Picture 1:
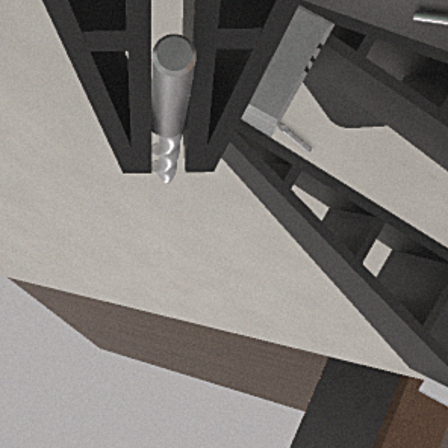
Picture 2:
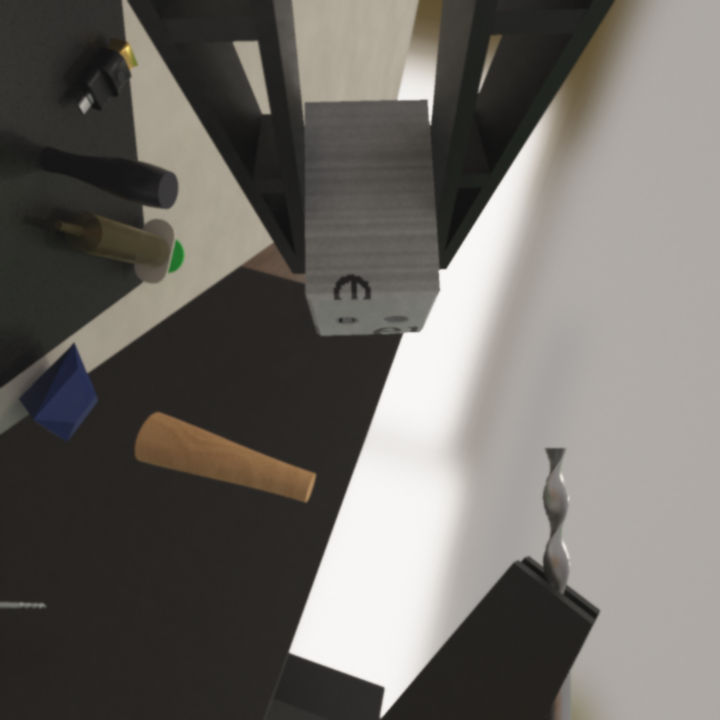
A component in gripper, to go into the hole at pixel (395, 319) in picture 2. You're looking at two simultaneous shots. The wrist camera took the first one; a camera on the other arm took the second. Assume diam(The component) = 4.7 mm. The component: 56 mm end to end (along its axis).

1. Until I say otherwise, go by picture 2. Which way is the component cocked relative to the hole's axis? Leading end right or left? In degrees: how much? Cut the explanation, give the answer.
right, 6°
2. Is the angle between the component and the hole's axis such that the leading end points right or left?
right
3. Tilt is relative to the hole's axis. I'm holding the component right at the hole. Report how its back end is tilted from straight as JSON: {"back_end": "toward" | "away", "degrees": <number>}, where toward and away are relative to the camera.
{"back_end": "toward", "degrees": 2}
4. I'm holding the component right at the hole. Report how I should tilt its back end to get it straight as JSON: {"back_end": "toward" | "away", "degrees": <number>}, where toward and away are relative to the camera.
{"back_end": "away", "degrees": 2}
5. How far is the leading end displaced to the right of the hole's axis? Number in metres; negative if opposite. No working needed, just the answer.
0.0294
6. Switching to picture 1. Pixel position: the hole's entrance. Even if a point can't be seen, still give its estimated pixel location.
(235, 63)
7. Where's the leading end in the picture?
(163, 171)
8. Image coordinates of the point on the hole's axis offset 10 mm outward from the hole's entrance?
(238, 49)
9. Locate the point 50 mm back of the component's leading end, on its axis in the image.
(172, 73)
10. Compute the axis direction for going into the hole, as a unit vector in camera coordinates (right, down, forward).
[0.05, -0.03, 1.00]
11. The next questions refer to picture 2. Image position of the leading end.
(555, 448)
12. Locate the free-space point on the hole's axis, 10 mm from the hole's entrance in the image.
(397, 367)
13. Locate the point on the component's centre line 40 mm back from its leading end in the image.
(556, 674)
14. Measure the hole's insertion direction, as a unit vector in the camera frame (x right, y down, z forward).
[-0.03, -0.98, 0.21]
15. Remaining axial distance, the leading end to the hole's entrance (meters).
0.0271 m
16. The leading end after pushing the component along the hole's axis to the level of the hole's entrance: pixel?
(540, 315)
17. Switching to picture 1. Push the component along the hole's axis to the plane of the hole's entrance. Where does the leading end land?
(167, 188)
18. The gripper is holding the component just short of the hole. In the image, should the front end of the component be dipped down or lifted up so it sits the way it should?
up
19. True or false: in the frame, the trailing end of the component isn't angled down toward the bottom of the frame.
True
